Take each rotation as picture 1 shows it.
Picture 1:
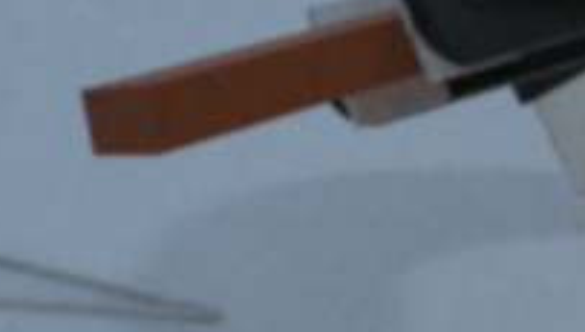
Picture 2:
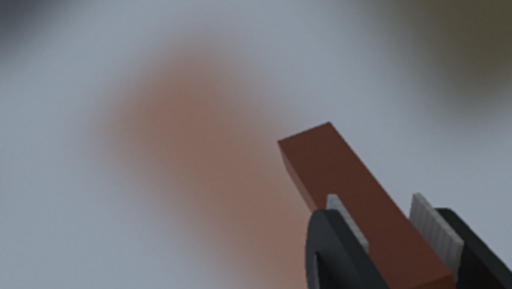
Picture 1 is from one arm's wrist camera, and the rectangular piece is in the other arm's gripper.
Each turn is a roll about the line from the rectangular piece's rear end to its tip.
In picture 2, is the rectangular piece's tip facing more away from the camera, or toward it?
Away
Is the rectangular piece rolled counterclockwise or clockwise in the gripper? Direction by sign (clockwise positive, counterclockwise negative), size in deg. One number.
22
